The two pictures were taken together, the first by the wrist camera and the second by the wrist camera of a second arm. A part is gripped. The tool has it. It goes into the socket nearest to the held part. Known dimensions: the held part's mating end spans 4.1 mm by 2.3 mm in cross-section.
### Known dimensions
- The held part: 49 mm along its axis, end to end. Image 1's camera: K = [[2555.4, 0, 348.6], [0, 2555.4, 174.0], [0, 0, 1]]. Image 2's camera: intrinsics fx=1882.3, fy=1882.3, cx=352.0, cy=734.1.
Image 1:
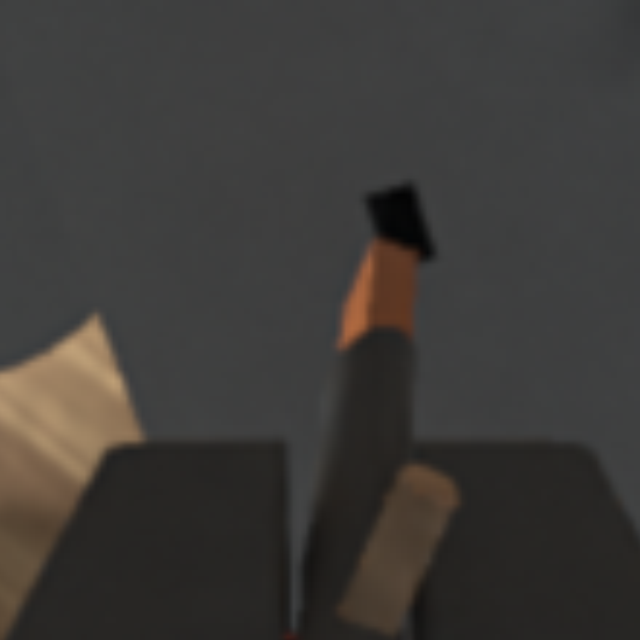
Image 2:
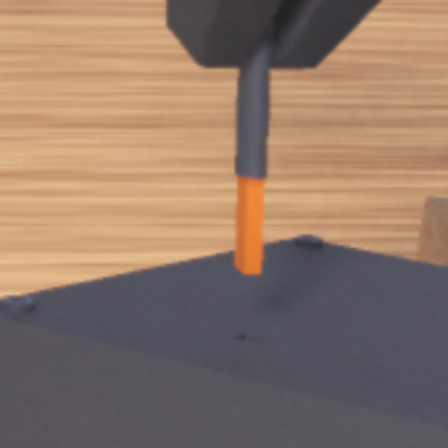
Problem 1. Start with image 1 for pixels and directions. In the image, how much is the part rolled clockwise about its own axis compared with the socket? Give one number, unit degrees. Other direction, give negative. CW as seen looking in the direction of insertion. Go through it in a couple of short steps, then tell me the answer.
Across its tip, its midline runs from (360, 271) to (402, 287)
Matched to the socket, that would run from (359, 285) to (403, 274)
So it's rolled about 38° clockwise
=> 38
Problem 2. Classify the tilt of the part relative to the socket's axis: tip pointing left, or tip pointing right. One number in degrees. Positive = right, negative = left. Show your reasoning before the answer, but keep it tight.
Tip at (381, 279)
30 mm back along its center line: (352, 578)
If it were straight, that would be at (383, 577)
The difference has a component of 31.2 px left
At about 25.39 px/mm, that's 31.2 / 25.39 = 1.2 mm
Its rear end leans asin(1.2 / 30) = 2° that way, so its tip points right
=> 2
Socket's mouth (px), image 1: (400, 227)
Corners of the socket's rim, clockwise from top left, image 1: (362, 195), (413, 181), (438, 258), (387, 272)
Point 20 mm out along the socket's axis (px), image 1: (404, 387)
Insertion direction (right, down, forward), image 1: [0.01, -0.35, 0.94]
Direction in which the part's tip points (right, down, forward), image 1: [0.05, -0.35, 0.93]
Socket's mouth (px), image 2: (253, 339)
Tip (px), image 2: (247, 270)
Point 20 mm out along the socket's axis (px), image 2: (263, 184)
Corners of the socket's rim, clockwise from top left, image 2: (232, 337), (244, 334), (273, 341), (261, 344)
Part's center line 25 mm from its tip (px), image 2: (254, 68)
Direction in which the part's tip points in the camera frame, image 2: [-0.06, 0.89, 0.45]
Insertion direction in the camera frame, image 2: [-0.09, 0.90, 0.42]
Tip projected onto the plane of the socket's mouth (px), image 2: (243, 338)
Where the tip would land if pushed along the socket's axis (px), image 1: (381, 214)
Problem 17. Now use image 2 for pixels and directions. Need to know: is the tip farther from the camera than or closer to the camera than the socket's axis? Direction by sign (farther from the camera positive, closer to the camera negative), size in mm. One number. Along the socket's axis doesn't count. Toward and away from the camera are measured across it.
-0.1
